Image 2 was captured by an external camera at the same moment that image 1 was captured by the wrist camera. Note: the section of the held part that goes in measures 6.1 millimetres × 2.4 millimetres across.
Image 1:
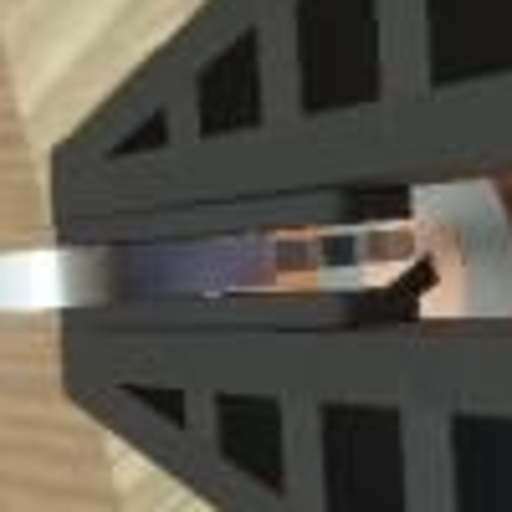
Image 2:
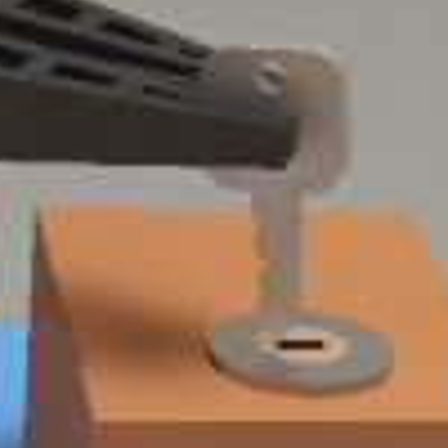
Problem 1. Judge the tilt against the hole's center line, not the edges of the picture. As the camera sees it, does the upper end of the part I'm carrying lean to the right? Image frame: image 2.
No

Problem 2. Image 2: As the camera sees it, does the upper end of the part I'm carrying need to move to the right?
Yes

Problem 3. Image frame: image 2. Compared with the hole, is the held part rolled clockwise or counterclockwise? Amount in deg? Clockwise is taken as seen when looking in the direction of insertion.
25° clockwise

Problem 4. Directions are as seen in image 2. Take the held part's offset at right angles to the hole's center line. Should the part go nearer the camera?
No

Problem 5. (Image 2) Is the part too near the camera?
Yes

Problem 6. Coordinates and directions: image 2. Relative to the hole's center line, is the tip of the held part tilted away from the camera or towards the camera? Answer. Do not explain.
towards

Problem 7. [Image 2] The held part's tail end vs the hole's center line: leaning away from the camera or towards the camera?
away
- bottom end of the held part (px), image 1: [405, 244]
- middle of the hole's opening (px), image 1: [412, 284]
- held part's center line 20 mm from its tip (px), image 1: [209, 262]
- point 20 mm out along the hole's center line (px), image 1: [203, 301]
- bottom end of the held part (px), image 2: [279, 334]
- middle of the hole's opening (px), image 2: [300, 345]
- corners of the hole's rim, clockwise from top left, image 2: [274, 340], [322, 341], [326, 349], [278, 349]
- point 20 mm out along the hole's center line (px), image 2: [313, 201]
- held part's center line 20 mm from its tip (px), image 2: [275, 186]
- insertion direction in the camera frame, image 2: [-0.04, 0.92, 0.39]
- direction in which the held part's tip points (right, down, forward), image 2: [0.05, 0.94, 0.34]
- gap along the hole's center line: 2 mm
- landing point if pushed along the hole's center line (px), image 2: [278, 351]
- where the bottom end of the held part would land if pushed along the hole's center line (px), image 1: [428, 242]

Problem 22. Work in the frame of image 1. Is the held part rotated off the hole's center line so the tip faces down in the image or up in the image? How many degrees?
1° up
